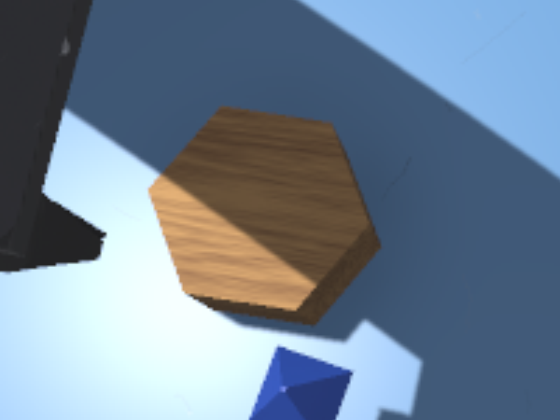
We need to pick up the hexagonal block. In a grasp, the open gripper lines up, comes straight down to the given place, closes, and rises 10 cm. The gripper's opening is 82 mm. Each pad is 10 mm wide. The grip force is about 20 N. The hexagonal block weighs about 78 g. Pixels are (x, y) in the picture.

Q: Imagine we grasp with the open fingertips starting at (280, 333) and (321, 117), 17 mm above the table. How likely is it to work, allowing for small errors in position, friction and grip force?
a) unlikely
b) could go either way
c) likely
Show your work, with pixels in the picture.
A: Way in: clear.
The fingers overlap it by 15 mm from their tips.
Width at the pads: 68 mm
Once gripped, the pads press on it head-on.
Weight: about 78 g
Center of mass: (269, 219), 12 mm horizontally from the middle of where it's gripped
The pads can hold that.
Answer: c
